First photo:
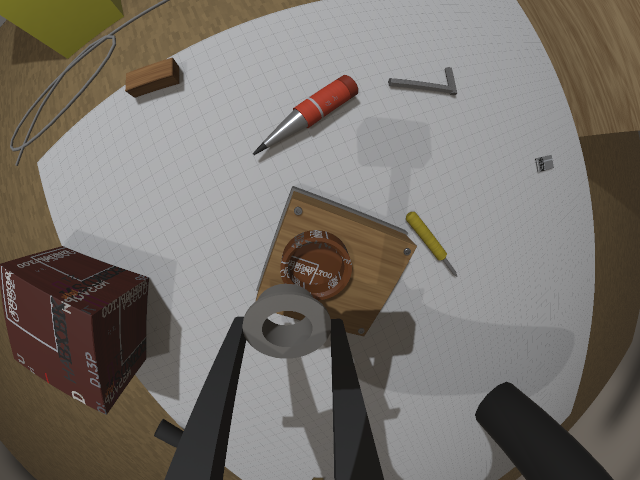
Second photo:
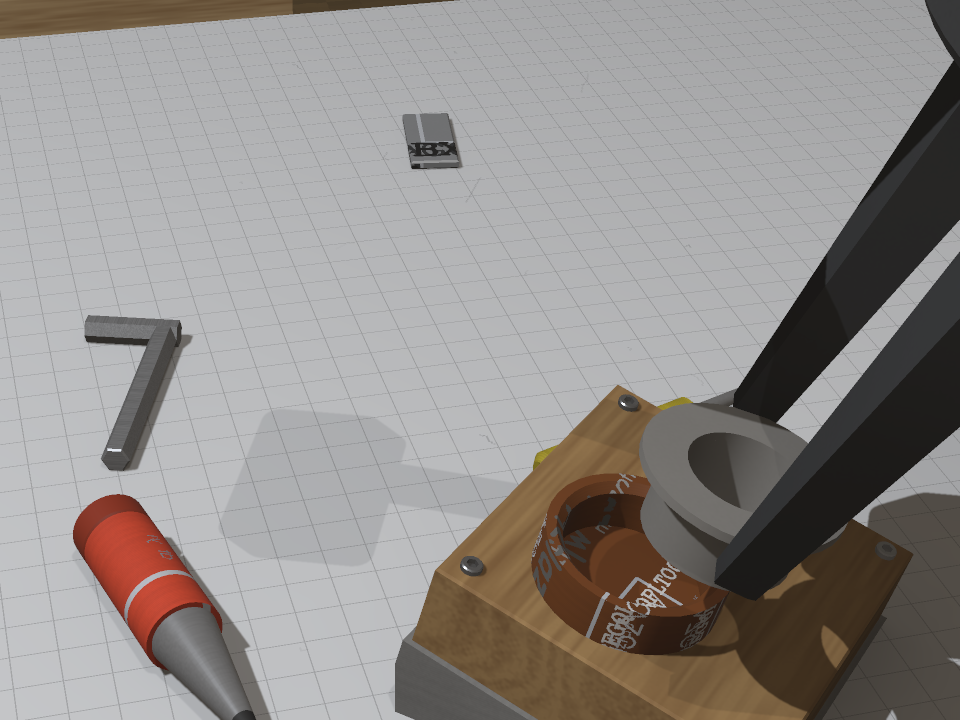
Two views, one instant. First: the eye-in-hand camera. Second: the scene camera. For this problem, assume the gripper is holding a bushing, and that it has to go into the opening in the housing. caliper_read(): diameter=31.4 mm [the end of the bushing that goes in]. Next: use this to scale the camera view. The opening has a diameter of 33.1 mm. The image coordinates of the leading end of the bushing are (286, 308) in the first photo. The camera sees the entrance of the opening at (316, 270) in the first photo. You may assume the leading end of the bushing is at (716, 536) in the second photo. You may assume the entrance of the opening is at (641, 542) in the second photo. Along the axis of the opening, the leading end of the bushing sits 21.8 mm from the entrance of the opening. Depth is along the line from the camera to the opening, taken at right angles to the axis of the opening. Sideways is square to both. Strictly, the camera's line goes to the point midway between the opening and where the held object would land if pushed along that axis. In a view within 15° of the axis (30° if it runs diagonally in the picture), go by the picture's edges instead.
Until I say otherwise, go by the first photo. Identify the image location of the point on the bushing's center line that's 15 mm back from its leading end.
(287, 327)
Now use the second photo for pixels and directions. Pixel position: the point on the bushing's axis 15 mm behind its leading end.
(743, 479)
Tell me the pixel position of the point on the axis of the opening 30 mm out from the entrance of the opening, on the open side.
(685, 437)
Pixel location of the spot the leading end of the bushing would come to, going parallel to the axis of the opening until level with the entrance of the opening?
(682, 612)
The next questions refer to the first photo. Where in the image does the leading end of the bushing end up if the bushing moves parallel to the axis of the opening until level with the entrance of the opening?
(287, 286)
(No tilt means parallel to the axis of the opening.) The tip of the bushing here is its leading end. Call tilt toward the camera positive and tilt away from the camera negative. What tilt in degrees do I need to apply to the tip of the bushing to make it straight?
-2°
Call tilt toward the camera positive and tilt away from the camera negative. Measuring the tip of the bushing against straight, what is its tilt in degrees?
+2°
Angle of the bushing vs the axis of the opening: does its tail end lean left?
No
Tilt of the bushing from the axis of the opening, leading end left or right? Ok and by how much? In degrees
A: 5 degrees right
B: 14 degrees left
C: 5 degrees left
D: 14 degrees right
C
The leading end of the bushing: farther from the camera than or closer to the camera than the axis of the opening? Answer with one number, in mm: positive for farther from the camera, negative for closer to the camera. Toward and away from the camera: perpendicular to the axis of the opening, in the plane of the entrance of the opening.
11
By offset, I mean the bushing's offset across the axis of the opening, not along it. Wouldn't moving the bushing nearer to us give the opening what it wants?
Yes
